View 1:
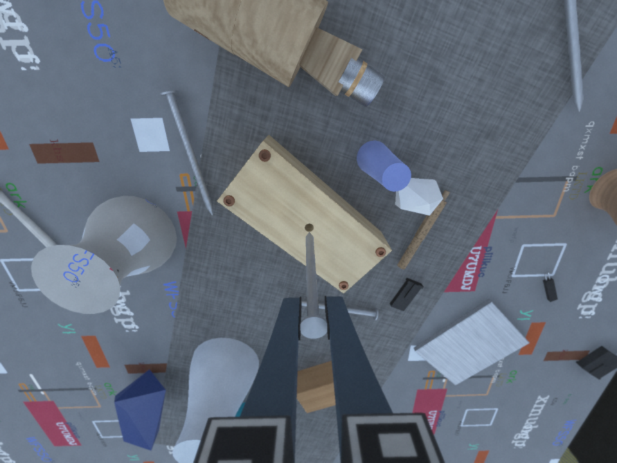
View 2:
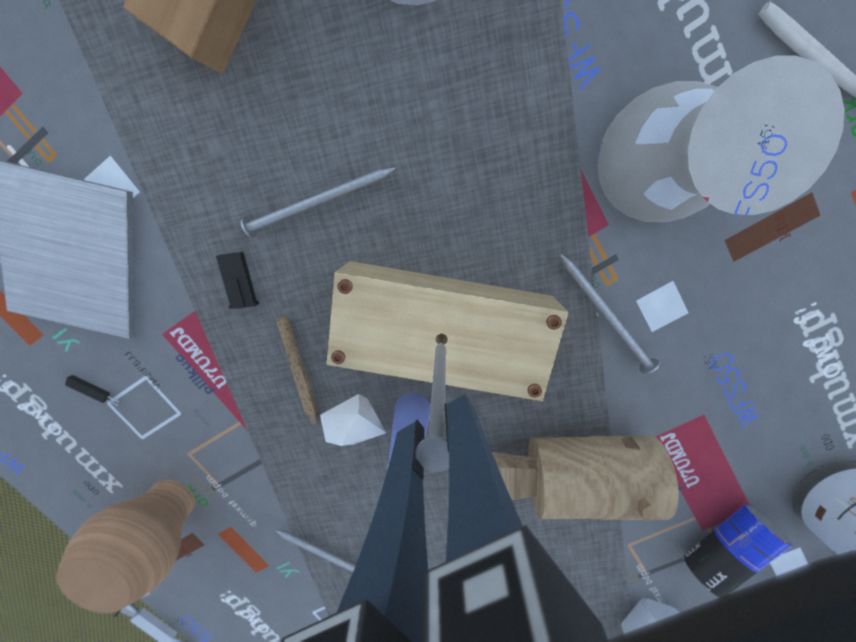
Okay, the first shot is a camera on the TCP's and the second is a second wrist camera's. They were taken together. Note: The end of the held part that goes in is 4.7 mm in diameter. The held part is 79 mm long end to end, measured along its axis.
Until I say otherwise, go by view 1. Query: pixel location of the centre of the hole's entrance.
(309, 227)
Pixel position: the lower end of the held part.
(309, 232)
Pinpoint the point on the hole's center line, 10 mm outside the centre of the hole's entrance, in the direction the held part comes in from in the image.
(309, 234)
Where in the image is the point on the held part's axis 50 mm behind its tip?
(311, 280)
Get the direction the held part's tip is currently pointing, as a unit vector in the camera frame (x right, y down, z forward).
[-0.02, -0.43, 0.90]
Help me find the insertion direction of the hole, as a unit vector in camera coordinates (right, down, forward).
[-0.02, -0.43, 0.90]
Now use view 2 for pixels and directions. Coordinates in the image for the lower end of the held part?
(441, 343)
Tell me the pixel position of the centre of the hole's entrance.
(441, 339)
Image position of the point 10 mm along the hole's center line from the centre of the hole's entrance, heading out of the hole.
(441, 347)
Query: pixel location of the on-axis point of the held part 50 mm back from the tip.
(438, 399)
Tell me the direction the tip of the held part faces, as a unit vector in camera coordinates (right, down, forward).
[0.05, -0.31, 0.95]
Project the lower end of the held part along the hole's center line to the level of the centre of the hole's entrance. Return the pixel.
(441, 338)
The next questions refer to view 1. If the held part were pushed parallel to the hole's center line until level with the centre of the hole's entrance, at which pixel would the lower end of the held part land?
(309, 228)
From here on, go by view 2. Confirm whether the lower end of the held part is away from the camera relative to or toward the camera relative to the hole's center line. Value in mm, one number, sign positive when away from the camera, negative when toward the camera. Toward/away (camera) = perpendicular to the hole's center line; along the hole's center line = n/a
-1
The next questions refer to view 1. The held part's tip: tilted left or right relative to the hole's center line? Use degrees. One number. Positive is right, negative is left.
0
